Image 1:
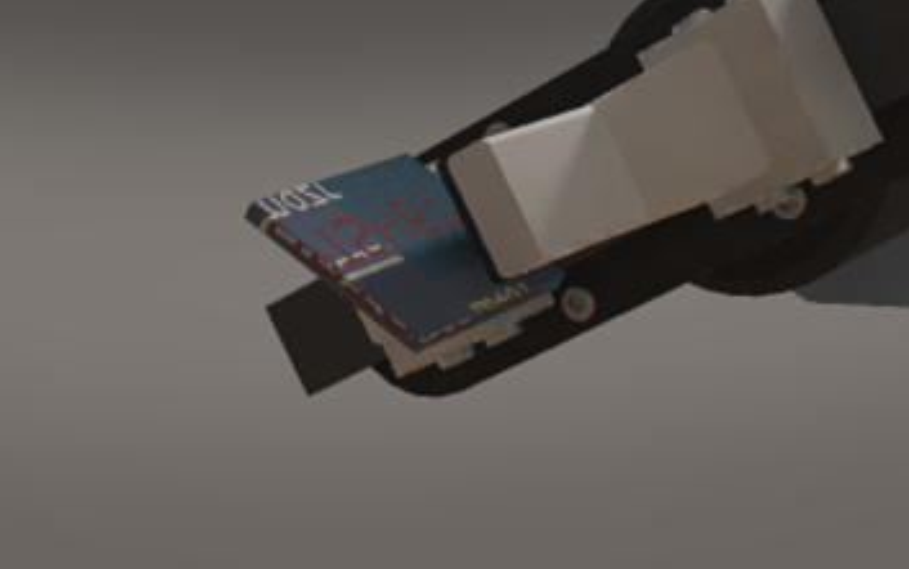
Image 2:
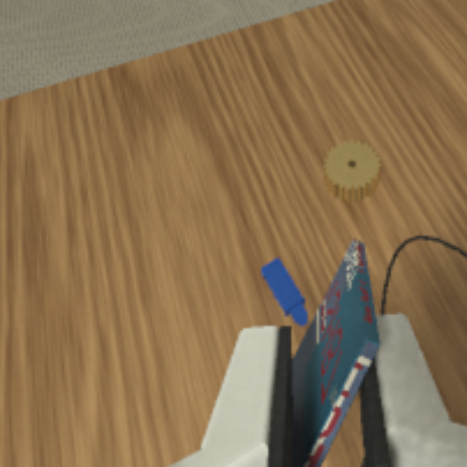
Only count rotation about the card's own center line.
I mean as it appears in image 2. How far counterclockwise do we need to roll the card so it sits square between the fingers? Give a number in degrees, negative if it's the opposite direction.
30

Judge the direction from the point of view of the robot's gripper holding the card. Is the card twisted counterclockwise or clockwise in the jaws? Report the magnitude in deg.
clockwise, 30°
